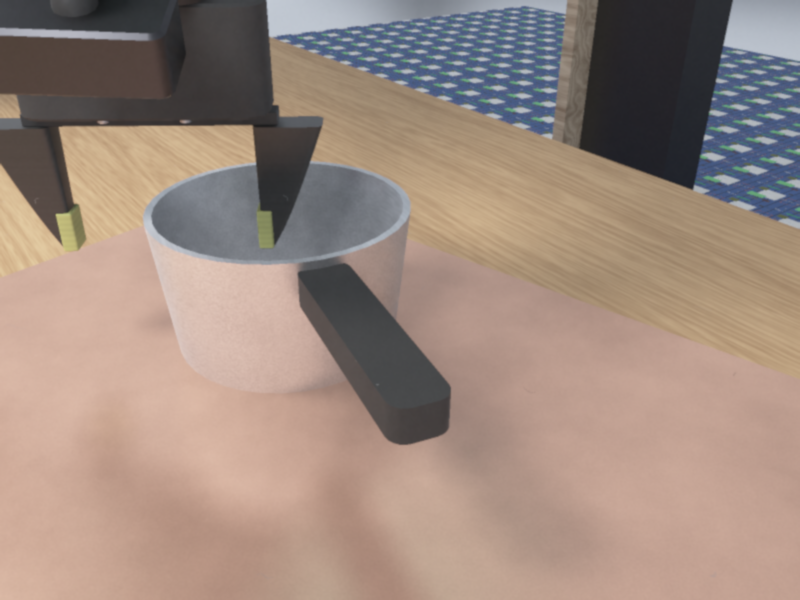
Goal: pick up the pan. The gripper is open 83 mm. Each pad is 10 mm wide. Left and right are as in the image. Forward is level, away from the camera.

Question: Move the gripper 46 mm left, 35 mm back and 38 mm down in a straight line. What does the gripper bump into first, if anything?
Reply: The pan
